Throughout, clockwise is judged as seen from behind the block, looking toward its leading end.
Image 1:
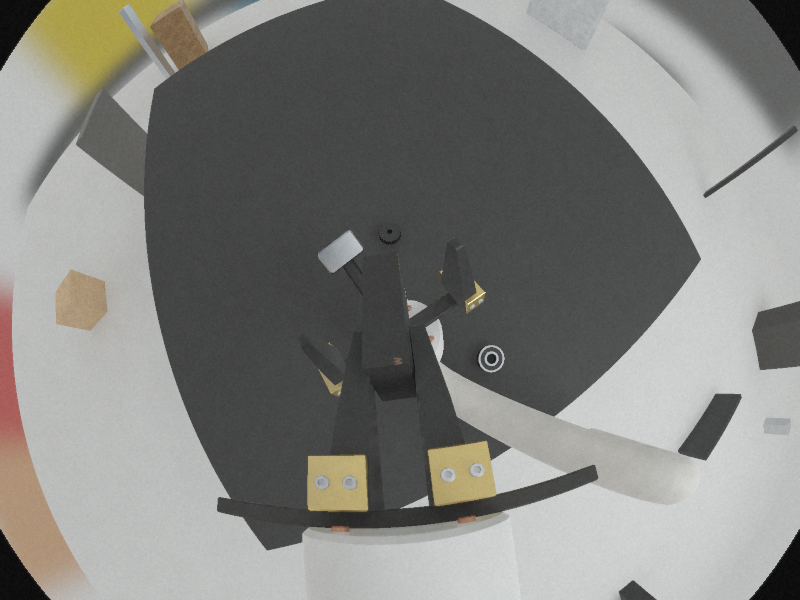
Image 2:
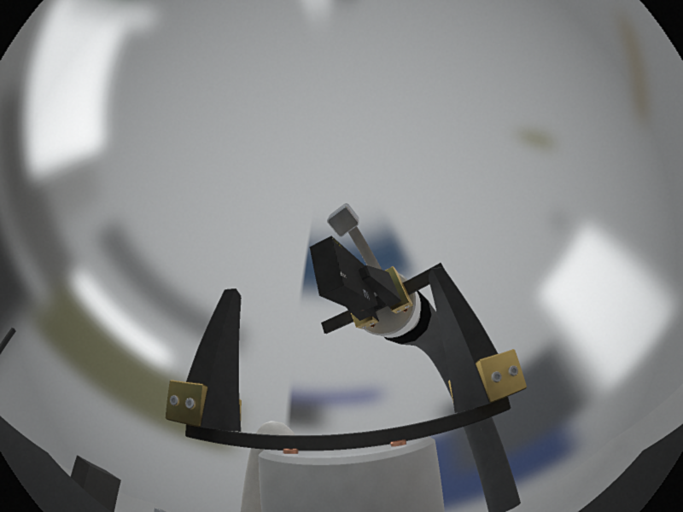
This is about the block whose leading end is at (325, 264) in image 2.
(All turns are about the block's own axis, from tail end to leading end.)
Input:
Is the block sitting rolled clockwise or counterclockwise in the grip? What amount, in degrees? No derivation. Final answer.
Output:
counterclockwise, 5°
